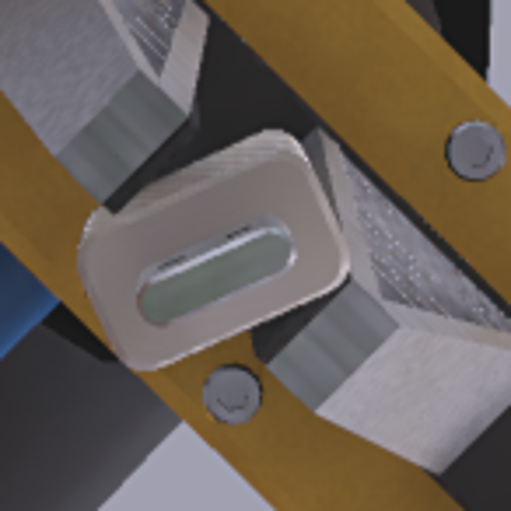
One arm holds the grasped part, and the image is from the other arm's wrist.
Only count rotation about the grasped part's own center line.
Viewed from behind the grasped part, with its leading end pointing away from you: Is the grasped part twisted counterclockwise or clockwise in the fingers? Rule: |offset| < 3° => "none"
counterclockwise
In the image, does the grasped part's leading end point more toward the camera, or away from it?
toward
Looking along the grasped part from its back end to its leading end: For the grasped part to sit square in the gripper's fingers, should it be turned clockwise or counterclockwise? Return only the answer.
clockwise
